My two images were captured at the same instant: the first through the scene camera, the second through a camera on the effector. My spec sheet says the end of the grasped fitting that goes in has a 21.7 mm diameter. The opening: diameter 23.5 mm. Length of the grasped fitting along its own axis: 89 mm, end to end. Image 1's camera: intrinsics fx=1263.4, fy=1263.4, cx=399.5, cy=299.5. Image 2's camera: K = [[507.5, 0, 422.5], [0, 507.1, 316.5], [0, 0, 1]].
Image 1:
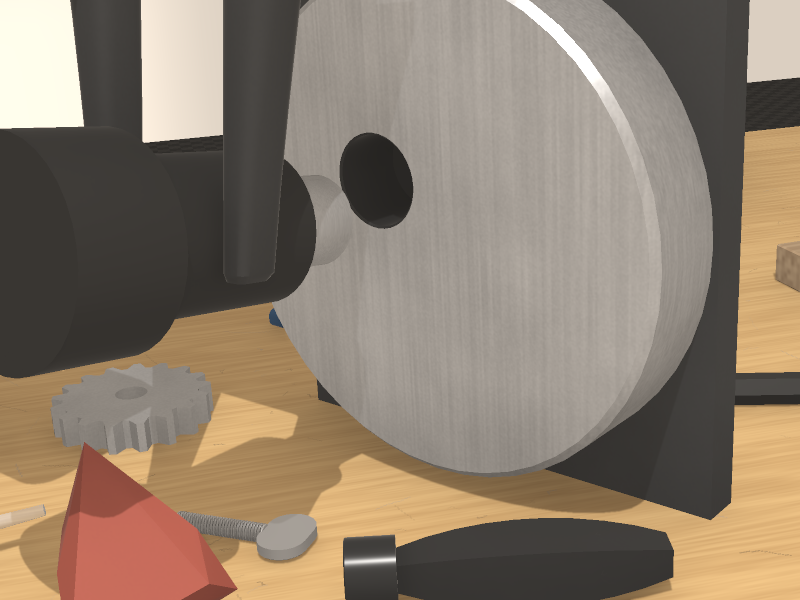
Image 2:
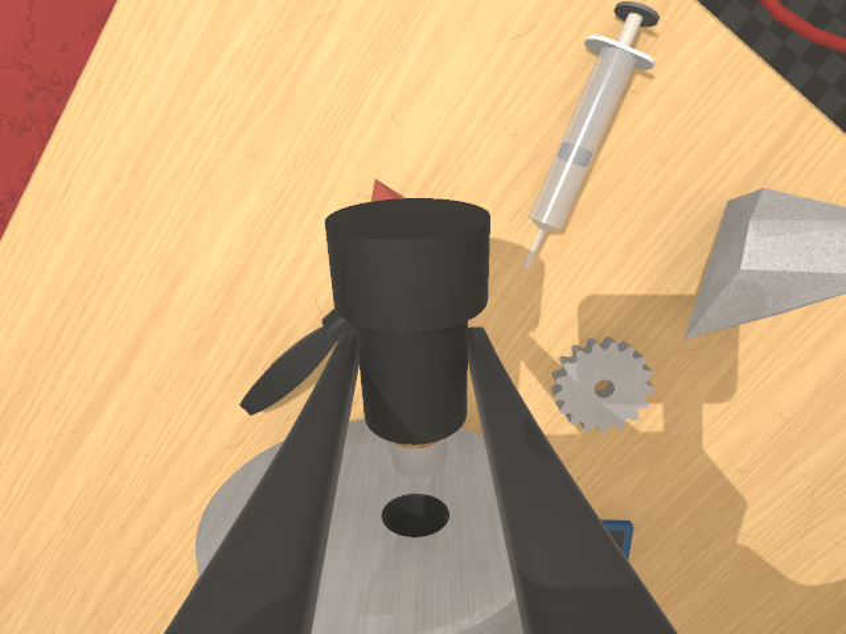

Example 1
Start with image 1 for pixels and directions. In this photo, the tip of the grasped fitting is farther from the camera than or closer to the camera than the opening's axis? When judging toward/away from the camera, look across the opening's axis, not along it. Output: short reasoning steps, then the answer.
Image 1: tip at (320,219), opening at (375,181)
Image 2: tip at (417,457), opening at (415,514)
Let g be the gap along the axis, d the offset away from image 1's camera, and s the offset downward in image 1
s ≈ 4.6 mm
In image 1 it looks 15.5 mm out along the axis: 0.69 g + 0.72 d - 0.01 s = 15.5
In image 2 it looks 1.1 mm across the axis (right is positive): 0.95 d - 0.31 s = 1.1
Solving: g = 19.8 mm, d = 2.7 mm
So: farther
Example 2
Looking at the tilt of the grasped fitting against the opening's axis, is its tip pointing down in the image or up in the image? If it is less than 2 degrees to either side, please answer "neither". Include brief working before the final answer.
Tip at (320,219)
50 mm back along its center line: (160,237)
If it were straight, that would be at (160,275)
The difference has a component of 36.2 px up in the image
At about 4.72 px/mm, that's 36.2 / 4.72 = 7.7 mm
Its back end leans asin(7.7 / 50) = 9° that way, so its tip points down in the image
So: down
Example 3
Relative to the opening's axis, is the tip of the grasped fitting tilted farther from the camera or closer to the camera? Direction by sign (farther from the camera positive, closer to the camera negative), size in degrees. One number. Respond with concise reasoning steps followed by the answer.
If it were straight, the grasped fitting would be seen about 47° from end-on
It's seen about 43° from end-on
Its back end leans 47 - 43 = 4° closer to the camera, so its tip points farther from the camera
So: 4
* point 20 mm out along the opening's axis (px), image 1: (320,199)
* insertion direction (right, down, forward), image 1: [0.64, -0.29, 0.71]
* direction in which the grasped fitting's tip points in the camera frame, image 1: [0.63, -0.12, 0.77]
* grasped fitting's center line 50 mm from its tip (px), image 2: (412,335)
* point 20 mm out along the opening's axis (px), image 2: (414,465)
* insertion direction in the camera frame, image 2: [0.01, 0.96, 0.27]
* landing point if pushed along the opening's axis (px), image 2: (418,505)
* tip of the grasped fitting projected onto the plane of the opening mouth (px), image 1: (374,200)
